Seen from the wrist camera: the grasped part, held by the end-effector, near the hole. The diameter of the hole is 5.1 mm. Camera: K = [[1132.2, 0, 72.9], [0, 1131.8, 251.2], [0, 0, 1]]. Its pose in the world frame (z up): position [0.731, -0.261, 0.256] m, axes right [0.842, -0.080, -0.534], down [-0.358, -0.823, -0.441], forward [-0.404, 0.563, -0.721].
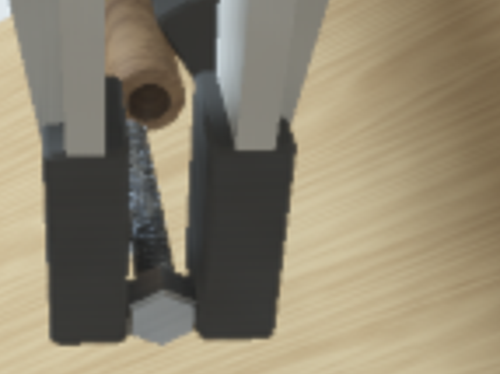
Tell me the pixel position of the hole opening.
(148, 102)
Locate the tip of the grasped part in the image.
(129, 134)
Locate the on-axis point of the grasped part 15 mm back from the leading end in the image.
(145, 222)
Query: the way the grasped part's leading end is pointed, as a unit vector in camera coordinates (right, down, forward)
[-0.07, -0.66, 0.75]
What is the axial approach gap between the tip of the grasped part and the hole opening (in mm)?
5.7
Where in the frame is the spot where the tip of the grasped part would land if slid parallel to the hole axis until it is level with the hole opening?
(124, 105)
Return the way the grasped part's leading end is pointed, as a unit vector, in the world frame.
[-0.12, 0.97, -0.21]
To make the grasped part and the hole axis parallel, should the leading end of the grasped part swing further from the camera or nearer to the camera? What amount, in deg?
0°
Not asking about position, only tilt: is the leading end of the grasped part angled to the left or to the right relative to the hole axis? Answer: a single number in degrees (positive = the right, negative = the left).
0
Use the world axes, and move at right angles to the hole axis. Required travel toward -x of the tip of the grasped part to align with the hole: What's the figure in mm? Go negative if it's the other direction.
-2.4
